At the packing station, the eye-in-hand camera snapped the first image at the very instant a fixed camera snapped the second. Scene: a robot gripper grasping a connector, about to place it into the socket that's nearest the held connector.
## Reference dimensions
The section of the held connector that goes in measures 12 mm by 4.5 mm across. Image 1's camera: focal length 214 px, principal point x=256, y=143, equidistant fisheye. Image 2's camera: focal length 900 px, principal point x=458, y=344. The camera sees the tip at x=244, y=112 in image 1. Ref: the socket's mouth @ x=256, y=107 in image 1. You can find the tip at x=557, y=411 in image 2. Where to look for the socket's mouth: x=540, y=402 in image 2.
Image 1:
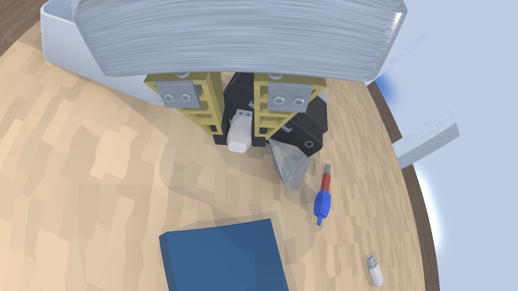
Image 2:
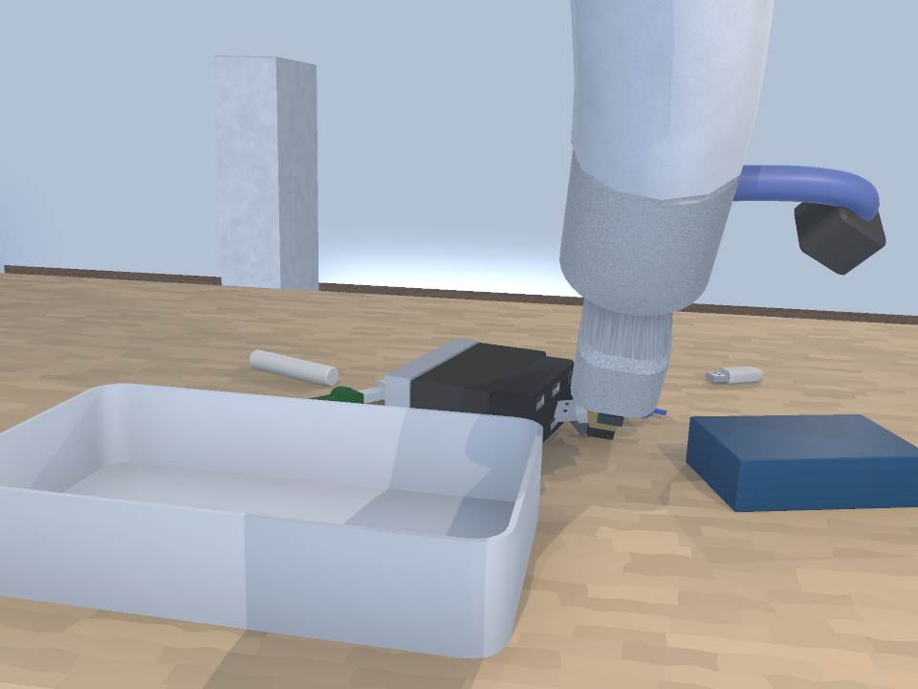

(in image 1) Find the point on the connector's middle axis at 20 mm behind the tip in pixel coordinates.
x=241, y=127
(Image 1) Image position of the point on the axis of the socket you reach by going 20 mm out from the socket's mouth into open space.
x=250, y=124
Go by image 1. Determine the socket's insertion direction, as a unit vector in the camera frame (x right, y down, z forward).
[0.22, -0.72, 0.66]
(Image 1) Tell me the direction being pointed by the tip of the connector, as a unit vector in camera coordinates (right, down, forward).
[0.06, -0.60, 0.80]
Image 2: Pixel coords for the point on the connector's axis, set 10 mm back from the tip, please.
x=575, y=409
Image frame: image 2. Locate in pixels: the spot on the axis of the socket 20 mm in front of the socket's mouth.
x=576, y=408
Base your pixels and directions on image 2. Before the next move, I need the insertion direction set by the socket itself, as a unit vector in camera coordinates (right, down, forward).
[-0.92, -0.13, 0.38]
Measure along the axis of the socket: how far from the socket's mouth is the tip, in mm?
12 mm
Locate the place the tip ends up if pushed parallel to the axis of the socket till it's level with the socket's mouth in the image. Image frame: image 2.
x=536, y=408
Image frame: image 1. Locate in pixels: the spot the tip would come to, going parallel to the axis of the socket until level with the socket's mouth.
x=248, y=103
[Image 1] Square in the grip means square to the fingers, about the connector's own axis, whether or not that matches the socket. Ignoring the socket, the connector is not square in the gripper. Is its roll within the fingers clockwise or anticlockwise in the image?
Clockwise
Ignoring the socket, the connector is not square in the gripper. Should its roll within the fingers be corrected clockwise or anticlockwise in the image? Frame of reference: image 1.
Anticlockwise
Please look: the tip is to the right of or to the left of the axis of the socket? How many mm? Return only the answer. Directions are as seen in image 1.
7 mm left
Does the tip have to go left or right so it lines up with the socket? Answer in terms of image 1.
right
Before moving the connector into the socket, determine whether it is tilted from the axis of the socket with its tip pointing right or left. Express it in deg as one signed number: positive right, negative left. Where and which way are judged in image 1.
-5
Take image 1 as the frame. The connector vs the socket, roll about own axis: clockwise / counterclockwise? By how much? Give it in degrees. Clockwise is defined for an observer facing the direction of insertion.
26 degrees counterclockwise
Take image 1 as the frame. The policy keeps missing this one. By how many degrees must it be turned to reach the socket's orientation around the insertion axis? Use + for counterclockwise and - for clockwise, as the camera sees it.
-26°
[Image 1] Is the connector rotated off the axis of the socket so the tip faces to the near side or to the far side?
far side
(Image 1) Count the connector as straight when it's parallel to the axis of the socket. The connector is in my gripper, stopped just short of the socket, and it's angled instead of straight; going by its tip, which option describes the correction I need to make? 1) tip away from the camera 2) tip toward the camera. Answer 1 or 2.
2
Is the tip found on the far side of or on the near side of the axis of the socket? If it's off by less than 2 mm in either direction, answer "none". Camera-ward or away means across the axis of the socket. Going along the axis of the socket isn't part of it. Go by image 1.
none
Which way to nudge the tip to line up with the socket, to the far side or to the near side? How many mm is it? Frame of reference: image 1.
1 mm to the far side
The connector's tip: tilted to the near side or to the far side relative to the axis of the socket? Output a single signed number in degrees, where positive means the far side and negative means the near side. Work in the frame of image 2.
3
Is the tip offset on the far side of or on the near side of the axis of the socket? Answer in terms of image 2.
near side
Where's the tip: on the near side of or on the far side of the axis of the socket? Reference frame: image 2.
near side
